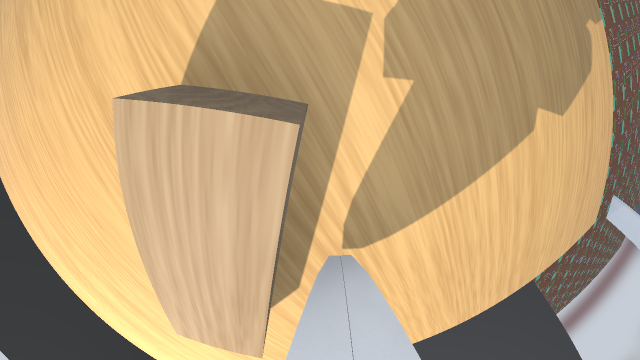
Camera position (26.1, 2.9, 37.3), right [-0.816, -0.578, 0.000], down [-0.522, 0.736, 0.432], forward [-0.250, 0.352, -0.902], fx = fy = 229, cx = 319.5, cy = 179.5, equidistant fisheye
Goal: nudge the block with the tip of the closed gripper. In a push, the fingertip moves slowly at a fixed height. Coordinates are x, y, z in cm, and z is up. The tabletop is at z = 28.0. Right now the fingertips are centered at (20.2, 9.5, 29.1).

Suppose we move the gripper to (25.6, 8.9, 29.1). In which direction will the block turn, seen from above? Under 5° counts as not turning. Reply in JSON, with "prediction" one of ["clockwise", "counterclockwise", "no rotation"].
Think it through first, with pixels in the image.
The push goes from (339, 264) to (249, 205).
In the image, it goes mostly left.
The center of mass is at (216, 254). Projected to the push's height, it's at (222, 241).
The push's line passes above the center of mass.
Pushing left, above the center of mass, turns it counterclockwise.
Answer: {"prediction": "counterclockwise"}
